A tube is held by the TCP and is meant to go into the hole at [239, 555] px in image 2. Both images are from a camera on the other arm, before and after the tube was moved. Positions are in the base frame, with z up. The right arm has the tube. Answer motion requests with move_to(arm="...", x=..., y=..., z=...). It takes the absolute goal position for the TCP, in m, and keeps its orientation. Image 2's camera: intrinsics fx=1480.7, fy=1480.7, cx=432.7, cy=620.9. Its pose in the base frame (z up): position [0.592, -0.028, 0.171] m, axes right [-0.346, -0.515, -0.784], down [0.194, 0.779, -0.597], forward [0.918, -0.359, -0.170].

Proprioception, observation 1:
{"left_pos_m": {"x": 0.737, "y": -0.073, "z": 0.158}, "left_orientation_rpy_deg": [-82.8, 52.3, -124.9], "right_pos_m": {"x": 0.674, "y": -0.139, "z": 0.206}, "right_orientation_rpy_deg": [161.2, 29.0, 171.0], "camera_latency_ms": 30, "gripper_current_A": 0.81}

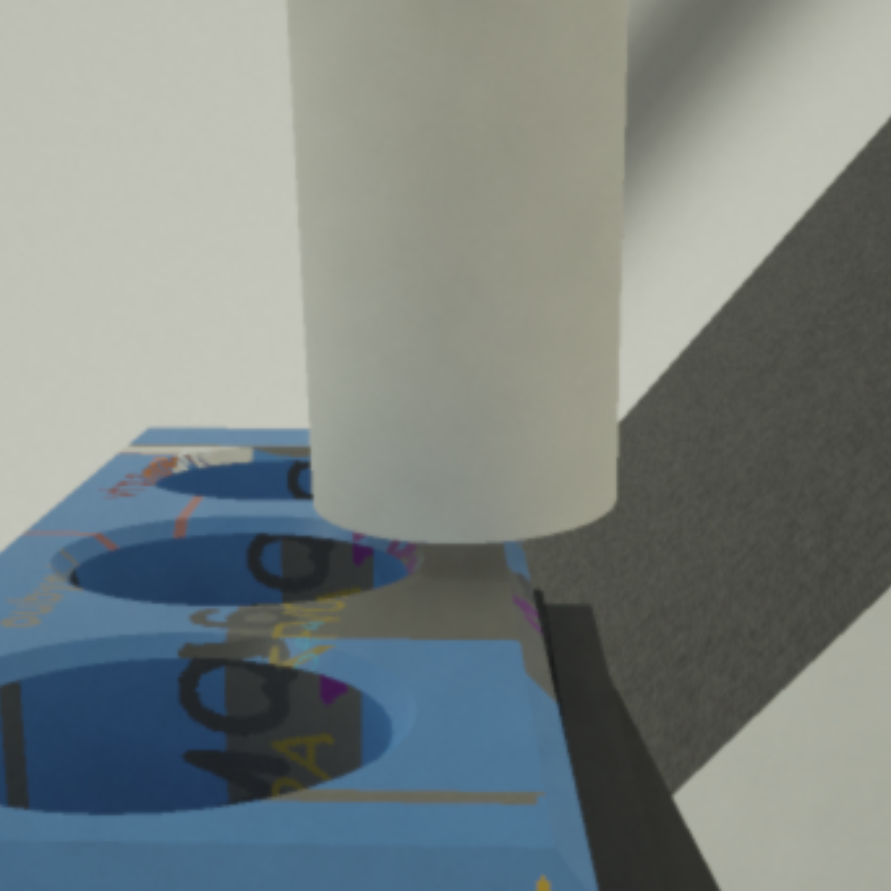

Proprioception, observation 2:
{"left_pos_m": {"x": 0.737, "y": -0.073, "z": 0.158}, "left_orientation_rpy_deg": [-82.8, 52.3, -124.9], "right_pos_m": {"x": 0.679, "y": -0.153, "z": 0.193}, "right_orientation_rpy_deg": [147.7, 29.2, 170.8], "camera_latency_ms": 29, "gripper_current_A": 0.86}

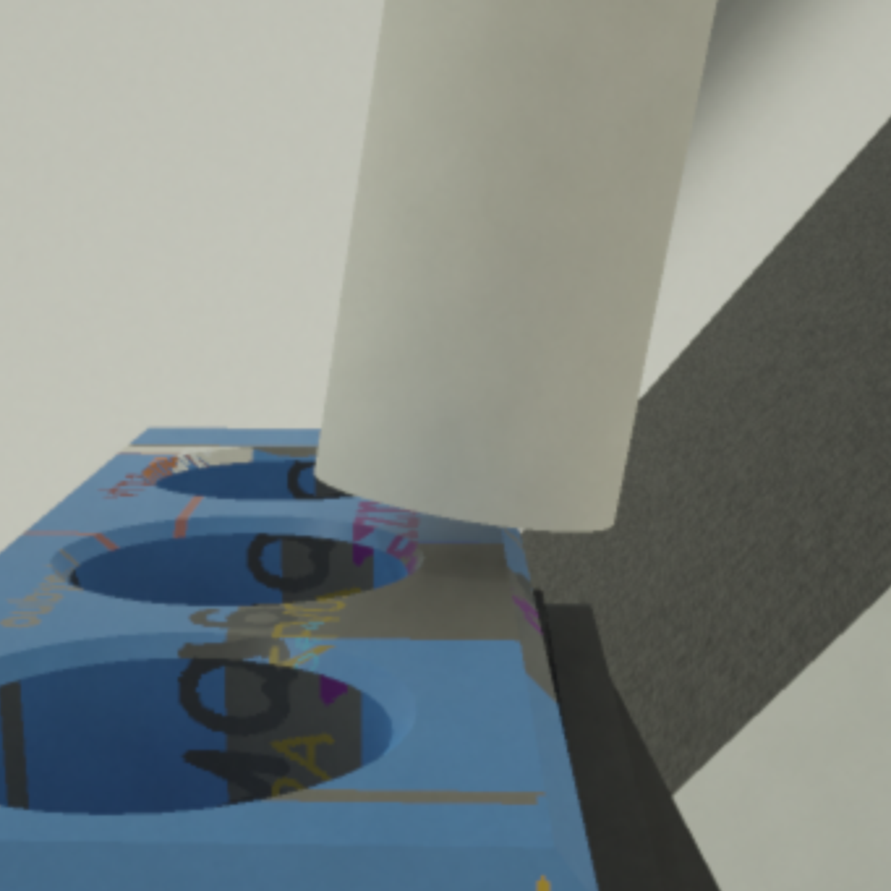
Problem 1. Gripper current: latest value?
0.86 A

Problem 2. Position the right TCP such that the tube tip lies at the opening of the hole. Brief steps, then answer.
Now at {"x": 0.679, "y": -0.153, "z": 0.193}
Move by {"x": 0.004, "y": 0.017, "z": 0.013}
x: 0.679 + 0.004 = 0.683
y: -0.153 + 0.017 = -0.136
z: 0.193 + 0.013 = 0.206
Answer: move_to(arm="right", x=0.683, y=-0.136, z=0.206)
